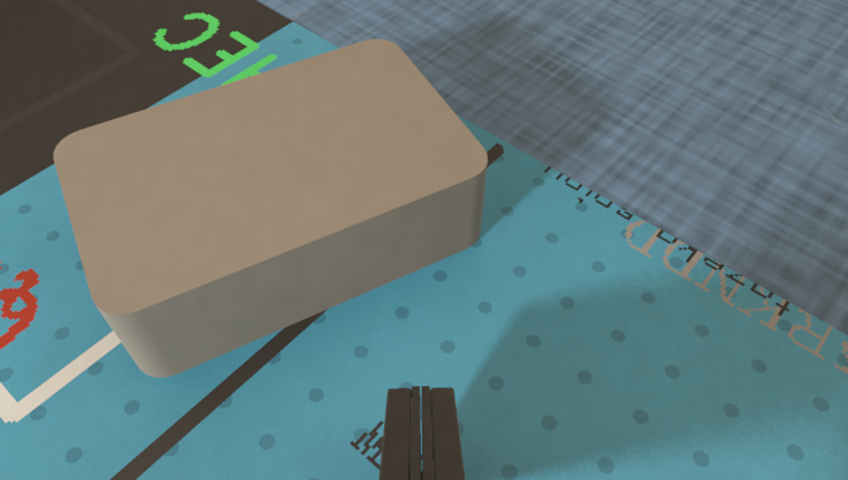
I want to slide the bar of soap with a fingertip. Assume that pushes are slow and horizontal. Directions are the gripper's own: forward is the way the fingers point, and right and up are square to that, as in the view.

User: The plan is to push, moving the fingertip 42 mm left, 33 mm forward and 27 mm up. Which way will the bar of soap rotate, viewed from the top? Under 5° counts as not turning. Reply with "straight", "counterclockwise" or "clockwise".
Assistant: clockwise

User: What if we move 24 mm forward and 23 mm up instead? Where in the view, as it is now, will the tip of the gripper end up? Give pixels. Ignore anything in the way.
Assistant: (419, 273)

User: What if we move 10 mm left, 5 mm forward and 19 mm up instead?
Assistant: (363, 324)
